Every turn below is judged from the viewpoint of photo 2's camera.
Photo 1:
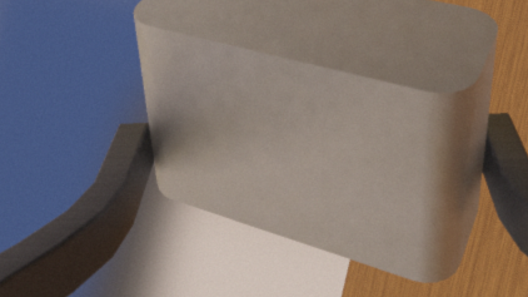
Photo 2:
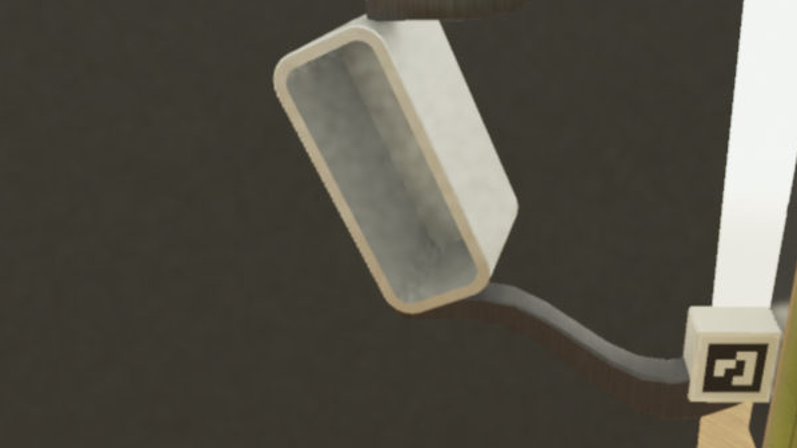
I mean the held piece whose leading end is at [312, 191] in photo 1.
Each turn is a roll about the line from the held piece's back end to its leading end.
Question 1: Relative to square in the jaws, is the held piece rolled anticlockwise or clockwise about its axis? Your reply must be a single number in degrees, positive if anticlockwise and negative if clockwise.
23
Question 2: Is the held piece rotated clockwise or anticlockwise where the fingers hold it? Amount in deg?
23° anticlockwise
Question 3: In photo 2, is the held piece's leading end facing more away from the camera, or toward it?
toward
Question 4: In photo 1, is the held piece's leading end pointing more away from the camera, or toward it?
away
